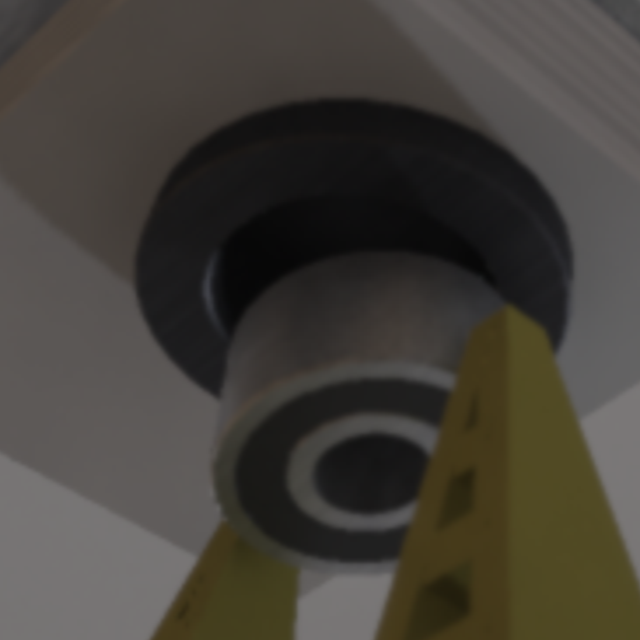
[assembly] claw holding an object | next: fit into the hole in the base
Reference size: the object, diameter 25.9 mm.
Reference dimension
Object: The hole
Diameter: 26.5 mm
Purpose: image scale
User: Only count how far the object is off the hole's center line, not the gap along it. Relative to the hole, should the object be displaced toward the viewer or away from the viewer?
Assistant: Toward the viewer

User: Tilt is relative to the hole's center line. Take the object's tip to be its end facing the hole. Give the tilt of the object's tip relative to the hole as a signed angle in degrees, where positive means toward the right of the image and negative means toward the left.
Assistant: -6°

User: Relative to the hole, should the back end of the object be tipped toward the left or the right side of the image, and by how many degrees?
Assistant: Toward the left side, 6 degrees

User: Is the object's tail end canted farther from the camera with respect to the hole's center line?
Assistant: No

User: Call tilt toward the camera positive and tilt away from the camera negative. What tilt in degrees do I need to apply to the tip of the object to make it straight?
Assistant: +5°

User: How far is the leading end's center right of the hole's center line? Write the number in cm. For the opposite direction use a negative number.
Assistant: 0.31

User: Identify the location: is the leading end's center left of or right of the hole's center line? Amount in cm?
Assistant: 0.31 cm right

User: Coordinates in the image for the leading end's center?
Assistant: (377, 361)

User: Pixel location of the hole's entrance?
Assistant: (354, 304)

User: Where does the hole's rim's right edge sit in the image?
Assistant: (495, 326)

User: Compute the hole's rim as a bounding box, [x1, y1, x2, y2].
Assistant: [209, 198, 497, 398]

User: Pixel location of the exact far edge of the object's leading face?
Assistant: (358, 460)

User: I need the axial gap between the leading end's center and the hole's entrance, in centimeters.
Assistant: 0.47

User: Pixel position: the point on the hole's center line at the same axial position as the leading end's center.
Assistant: (345, 345)

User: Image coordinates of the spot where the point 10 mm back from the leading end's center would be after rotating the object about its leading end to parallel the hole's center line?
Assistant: (359, 459)

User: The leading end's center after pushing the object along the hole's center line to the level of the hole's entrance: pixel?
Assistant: (385, 320)

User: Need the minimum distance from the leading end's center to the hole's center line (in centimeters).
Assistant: 0.34
